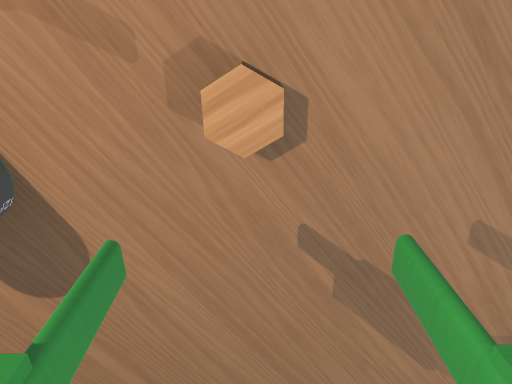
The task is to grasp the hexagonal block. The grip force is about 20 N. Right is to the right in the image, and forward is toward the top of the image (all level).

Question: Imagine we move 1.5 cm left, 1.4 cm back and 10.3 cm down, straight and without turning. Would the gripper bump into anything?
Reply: No.

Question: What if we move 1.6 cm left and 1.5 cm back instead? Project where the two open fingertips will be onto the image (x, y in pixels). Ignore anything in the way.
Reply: (88, 293) and (342, 288)

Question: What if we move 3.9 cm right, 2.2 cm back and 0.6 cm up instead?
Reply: (236, 318) and (496, 313)

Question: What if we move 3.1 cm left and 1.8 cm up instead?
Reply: (5, 292) and (311, 286)

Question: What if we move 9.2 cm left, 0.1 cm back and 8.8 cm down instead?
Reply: (18, 173) and (179, 170)
